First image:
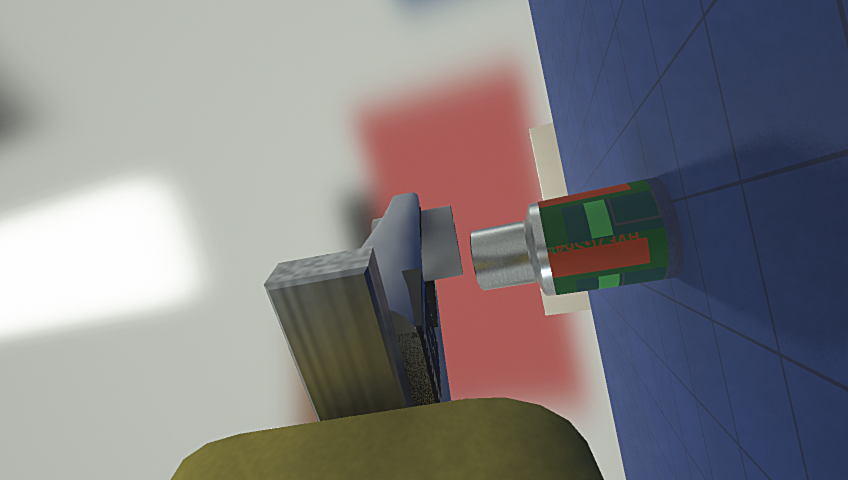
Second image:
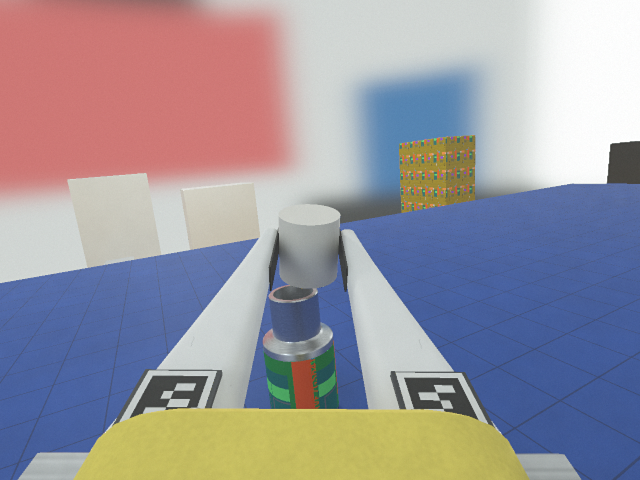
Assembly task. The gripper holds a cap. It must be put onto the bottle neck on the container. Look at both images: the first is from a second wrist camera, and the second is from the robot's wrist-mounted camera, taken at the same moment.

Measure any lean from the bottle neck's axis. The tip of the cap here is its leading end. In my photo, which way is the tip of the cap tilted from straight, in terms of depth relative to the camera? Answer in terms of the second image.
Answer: Away from the camera
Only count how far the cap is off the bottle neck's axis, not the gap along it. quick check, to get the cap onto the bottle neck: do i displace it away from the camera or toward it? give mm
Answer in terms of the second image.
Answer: toward the camera, 4.6 mm
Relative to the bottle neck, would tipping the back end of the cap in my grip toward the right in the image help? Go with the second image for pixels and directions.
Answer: No
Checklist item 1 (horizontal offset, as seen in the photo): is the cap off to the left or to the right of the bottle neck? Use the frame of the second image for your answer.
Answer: Right
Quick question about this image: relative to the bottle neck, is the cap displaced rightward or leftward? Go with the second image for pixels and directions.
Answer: It's displaced rightward.
